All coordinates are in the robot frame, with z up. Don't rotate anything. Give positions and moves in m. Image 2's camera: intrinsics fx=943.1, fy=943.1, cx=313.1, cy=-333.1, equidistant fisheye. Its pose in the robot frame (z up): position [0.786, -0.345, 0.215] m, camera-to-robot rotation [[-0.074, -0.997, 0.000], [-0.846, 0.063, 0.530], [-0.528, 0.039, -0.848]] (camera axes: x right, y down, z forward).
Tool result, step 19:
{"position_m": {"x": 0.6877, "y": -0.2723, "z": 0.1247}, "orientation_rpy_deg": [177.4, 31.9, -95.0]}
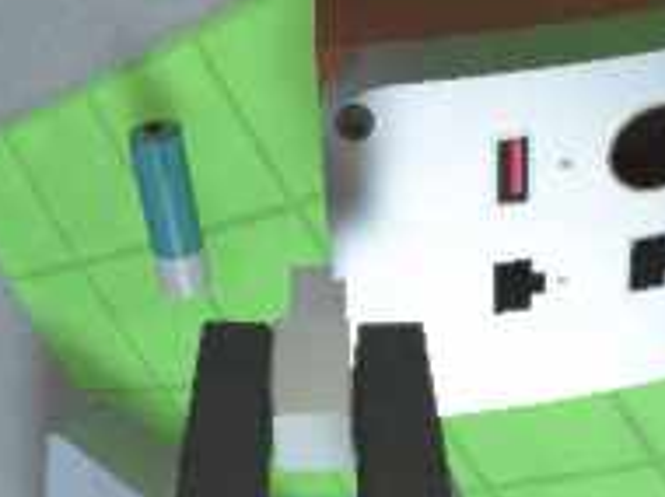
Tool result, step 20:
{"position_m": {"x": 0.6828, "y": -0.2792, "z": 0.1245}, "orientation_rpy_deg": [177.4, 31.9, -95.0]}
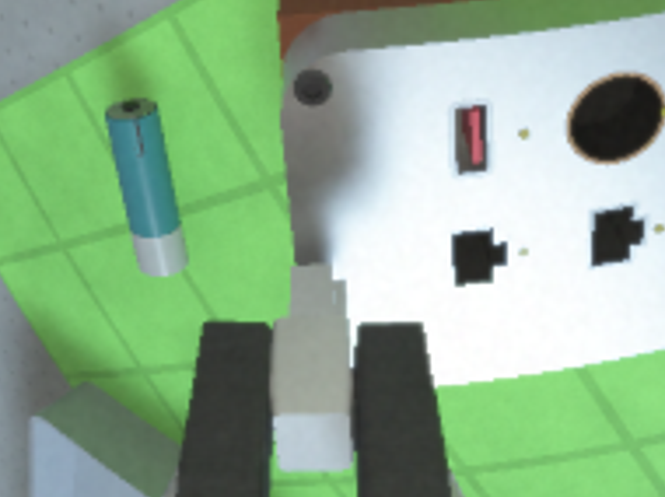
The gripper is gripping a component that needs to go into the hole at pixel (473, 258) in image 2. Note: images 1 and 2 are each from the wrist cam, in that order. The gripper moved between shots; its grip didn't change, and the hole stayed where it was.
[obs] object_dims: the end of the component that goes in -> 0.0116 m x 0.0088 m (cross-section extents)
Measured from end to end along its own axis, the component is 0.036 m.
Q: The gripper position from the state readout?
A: {"x": 0.6828, "y": -0.2792, "z": 0.1245}

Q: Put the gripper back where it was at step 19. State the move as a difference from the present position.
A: {"x": 0.0049, "y": 0.0069, "z": 0.0002}

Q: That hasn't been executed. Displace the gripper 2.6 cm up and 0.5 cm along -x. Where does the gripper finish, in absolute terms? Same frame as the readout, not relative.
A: {"x": 0.6778, "y": -0.2792, "z": 0.1505}
